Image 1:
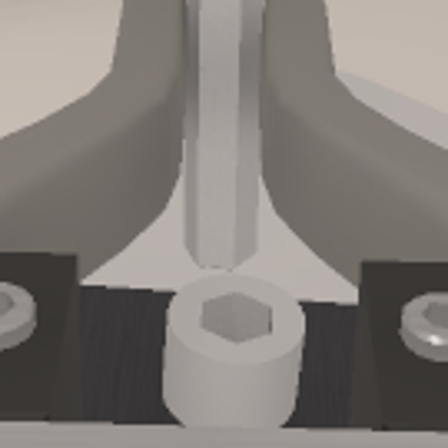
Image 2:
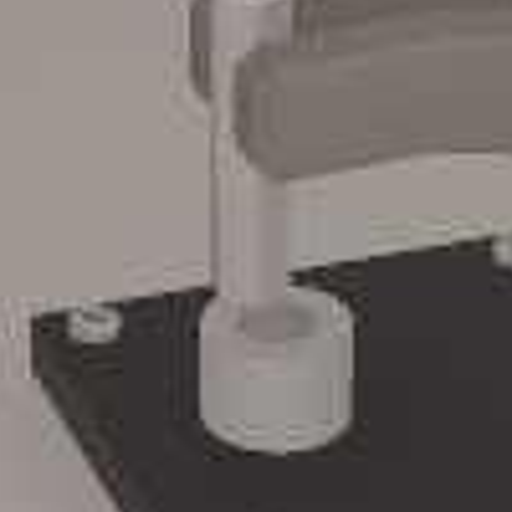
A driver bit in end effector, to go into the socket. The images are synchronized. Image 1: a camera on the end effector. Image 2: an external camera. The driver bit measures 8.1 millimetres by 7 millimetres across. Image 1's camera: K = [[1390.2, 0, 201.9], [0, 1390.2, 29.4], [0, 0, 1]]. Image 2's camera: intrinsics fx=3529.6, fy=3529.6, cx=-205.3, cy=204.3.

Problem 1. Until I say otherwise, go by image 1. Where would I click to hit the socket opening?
x=236, y=317

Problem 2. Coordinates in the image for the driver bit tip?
x=219, y=252

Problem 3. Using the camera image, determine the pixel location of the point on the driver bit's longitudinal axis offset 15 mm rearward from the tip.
x=222, y=134

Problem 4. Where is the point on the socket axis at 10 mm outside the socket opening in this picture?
x=244, y=243

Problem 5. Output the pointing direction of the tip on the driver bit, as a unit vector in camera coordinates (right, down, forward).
[-0.01, 0.90, 0.43]

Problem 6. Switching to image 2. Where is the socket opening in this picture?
x=276, y=321

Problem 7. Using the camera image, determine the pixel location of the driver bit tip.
x=249, y=289

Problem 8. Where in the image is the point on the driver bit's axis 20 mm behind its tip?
x=250, y=116

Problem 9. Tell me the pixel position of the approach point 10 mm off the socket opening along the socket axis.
x=278, y=234

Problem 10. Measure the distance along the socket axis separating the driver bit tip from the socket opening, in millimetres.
5.7

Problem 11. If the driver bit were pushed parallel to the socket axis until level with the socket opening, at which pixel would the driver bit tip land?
x=249, y=339

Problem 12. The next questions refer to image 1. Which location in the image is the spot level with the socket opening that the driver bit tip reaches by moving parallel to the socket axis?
x=216, y=293

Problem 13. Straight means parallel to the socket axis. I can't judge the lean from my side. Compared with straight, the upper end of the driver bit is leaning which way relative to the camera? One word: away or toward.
away

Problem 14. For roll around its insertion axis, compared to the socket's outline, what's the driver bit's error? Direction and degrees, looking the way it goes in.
Counterclockwise 22°

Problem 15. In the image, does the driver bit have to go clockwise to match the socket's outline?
Yes.

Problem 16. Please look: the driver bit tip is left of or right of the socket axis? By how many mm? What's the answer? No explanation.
2.5 mm left

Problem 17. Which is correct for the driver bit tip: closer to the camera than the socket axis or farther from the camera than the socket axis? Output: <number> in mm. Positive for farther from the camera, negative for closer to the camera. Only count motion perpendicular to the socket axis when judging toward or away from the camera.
3.7

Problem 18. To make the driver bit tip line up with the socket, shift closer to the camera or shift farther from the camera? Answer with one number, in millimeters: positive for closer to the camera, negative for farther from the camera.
3.7
